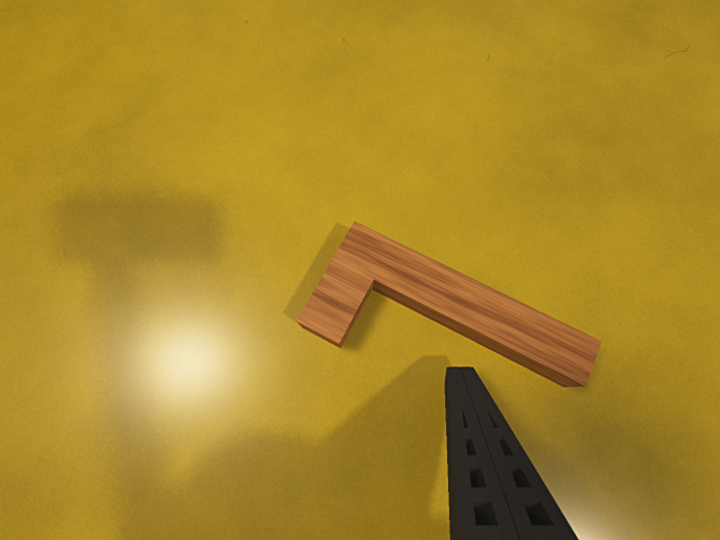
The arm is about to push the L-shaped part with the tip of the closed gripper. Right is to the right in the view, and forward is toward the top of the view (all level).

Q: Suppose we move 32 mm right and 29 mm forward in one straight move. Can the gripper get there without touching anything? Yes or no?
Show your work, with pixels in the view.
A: Path of the gripper's tip: [458, 375] to [545, 287]
Height above the table: 9 mm to 9 mm
After 12 mm, a finger hits the L-shaped part at [497, 342].
Answer: No
